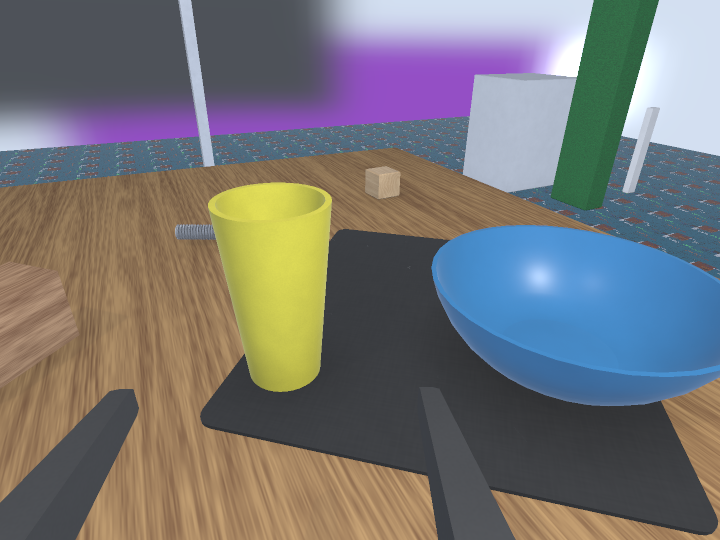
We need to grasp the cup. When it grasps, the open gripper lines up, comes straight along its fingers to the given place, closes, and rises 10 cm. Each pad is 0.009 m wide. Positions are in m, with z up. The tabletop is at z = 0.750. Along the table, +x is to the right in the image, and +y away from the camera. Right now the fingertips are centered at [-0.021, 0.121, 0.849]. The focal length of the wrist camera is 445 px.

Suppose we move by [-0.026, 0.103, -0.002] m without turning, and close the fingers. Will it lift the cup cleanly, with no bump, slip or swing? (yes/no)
no
